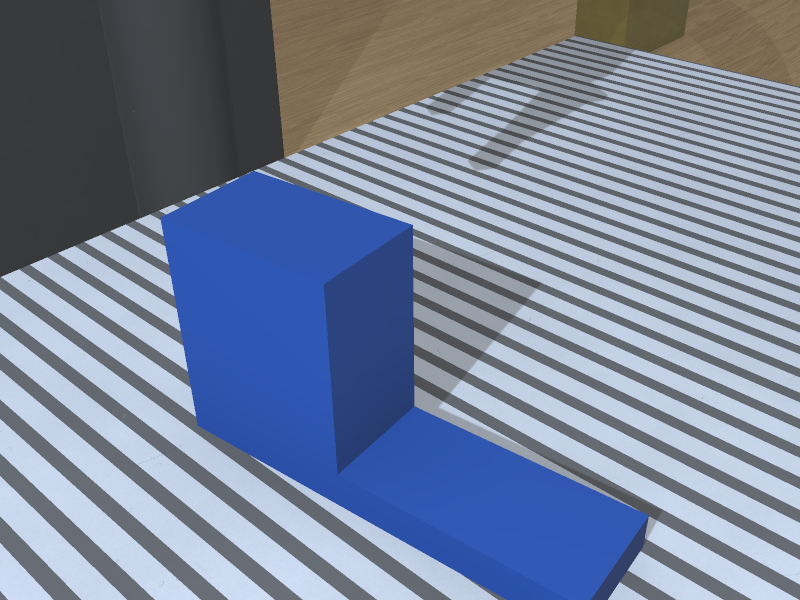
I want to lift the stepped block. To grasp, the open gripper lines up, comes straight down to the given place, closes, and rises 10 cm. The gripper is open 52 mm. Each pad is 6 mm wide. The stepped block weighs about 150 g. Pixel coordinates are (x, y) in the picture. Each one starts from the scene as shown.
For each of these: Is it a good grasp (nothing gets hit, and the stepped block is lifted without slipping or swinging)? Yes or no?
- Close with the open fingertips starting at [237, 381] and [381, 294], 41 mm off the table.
Yes
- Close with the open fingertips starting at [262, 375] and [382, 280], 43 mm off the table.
Yes
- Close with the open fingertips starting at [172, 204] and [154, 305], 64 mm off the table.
No
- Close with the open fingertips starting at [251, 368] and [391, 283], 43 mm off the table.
Yes
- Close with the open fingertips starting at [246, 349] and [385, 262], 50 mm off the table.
Yes
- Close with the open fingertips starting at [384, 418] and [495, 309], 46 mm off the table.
No
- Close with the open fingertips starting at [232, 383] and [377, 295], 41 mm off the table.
Yes
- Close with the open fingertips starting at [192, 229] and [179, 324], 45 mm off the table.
No
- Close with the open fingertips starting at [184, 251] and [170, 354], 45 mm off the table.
No
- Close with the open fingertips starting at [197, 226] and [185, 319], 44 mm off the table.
No
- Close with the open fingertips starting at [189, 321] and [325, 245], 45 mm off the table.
Yes
